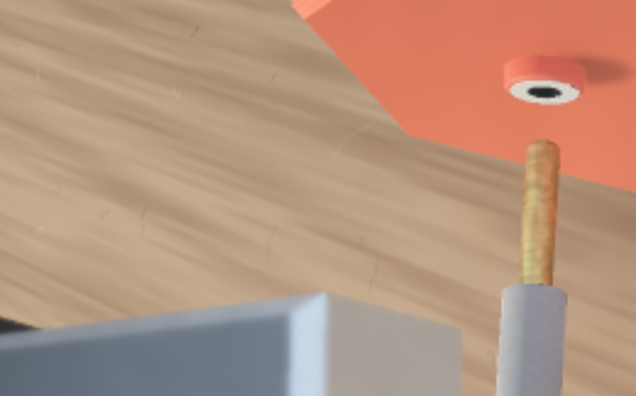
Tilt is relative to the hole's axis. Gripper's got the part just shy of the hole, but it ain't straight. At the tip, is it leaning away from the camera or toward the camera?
Away
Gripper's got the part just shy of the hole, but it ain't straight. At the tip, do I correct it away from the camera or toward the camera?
Toward
